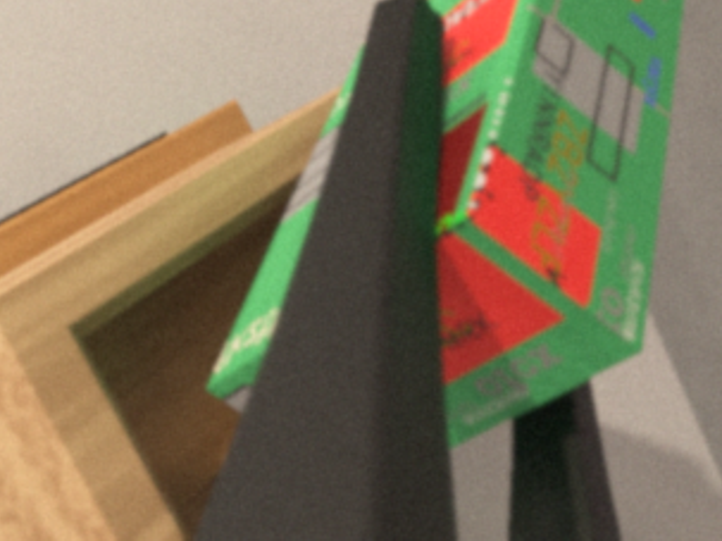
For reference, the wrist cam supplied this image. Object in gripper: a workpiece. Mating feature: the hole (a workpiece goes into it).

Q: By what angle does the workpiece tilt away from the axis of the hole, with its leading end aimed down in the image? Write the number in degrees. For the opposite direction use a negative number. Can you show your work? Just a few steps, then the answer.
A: Leading end at (360, 238)
30 mm back along its center line: (523, 124)
If it were straight, that would be at (546, 160)
The difference has a component of 42.5 px up in the image
At about 9.35 px/mm, that's 42.5 / 9.35 = 4.5 mm
Its tail end leans asin(4.5 / 30) = 9° that way, so its leading end points down in the image
Final answer: 9

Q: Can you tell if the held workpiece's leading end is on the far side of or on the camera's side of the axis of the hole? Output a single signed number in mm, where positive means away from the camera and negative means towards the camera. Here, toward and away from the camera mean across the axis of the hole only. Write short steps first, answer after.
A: Leading end at (360, 238), hole at (327, 293)
Gap along the axis ≈ 5.0 mm
Pushed straight in, it lands at (333, 249)
Its miss has a component of 21.0 px away from the camera
Scale that way ≈ 5.99 px/mm
Offset = 21.0 / 5.99 = 3.5 mm
Final answer: 3.5

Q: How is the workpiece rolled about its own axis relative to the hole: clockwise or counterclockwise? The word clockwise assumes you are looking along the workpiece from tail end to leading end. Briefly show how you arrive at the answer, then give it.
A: Across its leading end, its midline runs from (297, 192) to (421, 283)
Matched to the hole, that would run from (314, 172) to (407, 305)
So it's rolled about 24° counterclockwise
Final answer: Counterclockwise

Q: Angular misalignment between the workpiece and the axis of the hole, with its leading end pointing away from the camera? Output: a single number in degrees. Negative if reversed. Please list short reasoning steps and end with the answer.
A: If it were straight, the workpiece would be seen about 46° from end-on
It's seen about 45° from end-on
Its tail end leans 46 - 45 = 1° towards the camera, so its leading end points away from the camera
Final answer: 1

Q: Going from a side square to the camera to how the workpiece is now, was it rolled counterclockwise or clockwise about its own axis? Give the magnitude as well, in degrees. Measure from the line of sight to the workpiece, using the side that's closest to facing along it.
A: Counterclockwise, 27°

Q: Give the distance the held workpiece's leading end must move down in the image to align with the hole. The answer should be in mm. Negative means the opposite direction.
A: 4.6

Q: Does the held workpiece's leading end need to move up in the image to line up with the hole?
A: No
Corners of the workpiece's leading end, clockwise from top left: (363, 46), (468, 130), (357, 488), (209, 389)
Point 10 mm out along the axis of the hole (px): (383, 271)
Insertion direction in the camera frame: [-0.72, 0.40, 0.56]
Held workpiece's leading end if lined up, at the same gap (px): (354, 282)
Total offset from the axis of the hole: 5.7 mm
